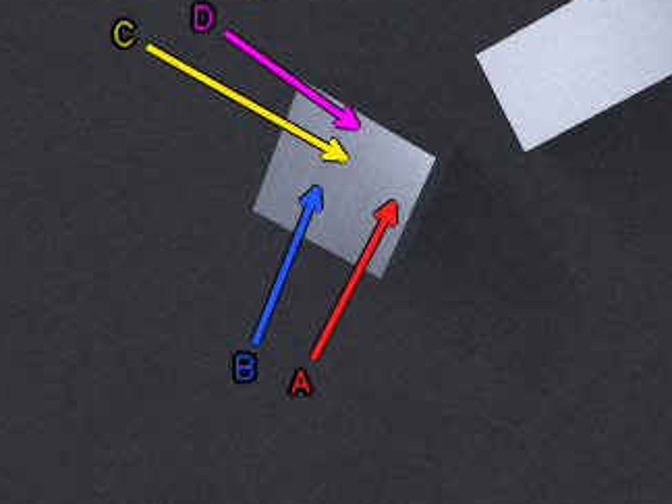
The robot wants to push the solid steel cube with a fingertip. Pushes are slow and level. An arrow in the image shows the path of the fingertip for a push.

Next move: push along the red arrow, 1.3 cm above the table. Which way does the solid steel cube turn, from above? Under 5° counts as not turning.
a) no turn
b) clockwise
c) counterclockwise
c
